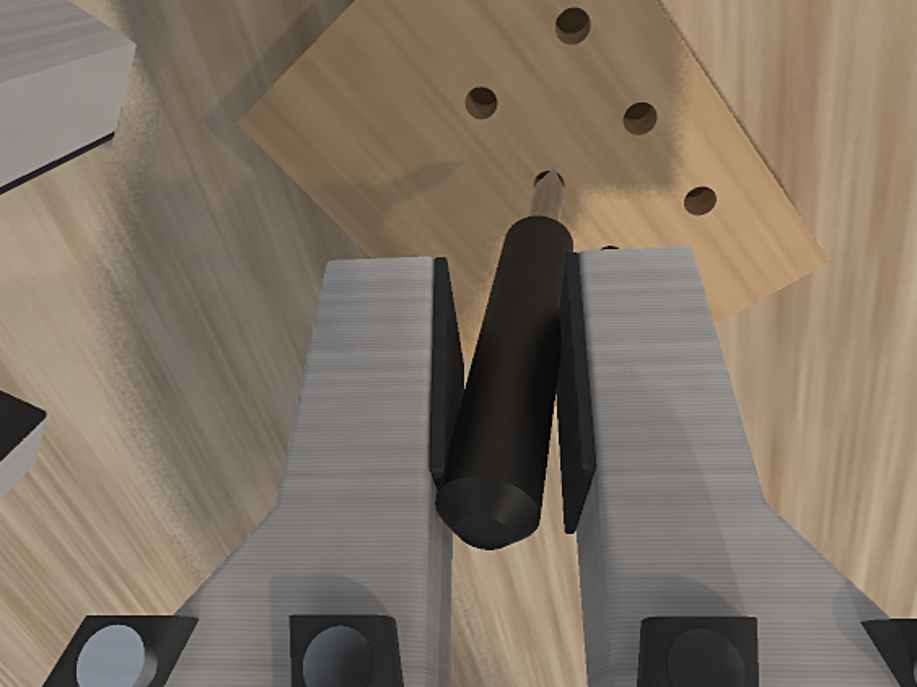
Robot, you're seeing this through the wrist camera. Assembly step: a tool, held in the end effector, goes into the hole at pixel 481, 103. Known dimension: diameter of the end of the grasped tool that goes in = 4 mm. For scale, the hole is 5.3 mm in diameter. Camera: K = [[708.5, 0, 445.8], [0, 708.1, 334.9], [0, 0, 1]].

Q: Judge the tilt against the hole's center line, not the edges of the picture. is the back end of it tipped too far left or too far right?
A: left

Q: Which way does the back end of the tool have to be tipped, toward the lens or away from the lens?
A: Toward the lens

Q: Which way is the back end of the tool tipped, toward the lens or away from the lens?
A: Away from the lens

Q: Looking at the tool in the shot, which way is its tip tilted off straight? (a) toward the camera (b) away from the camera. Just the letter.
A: a

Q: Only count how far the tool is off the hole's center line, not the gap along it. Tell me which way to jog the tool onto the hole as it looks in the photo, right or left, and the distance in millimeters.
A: Left, 12.1 millimeters

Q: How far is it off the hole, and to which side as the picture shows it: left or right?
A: 12.1 mm to the right

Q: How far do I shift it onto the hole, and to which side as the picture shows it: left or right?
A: 12.1 mm to the left

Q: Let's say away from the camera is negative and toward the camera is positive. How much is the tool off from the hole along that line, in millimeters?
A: -2.1 mm

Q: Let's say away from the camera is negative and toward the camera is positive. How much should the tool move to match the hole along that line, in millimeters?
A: +2.1 mm
